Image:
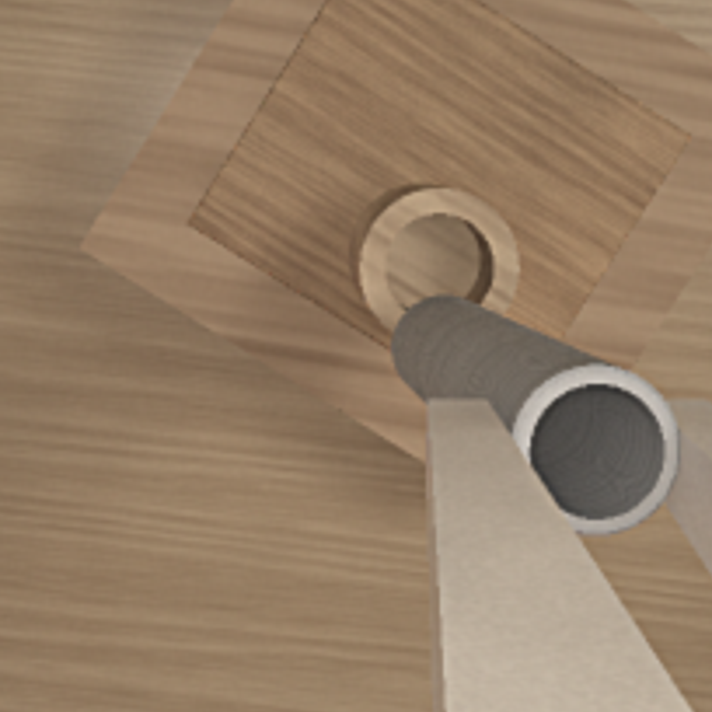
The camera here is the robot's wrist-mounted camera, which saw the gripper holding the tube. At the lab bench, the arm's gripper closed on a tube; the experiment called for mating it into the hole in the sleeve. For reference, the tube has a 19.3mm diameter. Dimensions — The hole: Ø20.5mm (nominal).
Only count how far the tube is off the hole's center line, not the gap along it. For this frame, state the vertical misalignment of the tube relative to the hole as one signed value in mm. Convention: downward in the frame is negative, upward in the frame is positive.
-13.9 mm

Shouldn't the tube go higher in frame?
Yes

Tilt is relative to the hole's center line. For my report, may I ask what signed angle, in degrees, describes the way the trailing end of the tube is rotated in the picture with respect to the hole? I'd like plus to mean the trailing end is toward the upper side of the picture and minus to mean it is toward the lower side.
+2°

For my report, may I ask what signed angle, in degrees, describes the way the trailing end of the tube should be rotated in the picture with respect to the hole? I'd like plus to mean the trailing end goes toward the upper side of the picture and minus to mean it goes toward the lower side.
-2°
